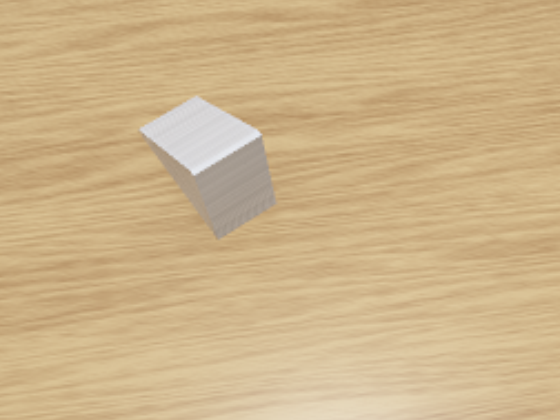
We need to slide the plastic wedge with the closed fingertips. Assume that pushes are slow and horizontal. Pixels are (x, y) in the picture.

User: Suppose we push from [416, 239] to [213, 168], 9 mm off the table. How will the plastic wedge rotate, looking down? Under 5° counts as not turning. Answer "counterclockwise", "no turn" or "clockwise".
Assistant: no turn
